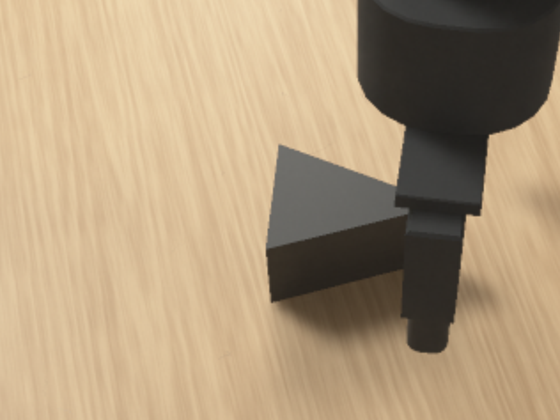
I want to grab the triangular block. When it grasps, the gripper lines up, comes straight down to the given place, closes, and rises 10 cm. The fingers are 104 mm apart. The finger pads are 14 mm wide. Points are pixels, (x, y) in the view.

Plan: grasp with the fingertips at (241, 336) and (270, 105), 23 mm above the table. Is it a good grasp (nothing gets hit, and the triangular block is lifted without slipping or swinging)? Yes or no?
No
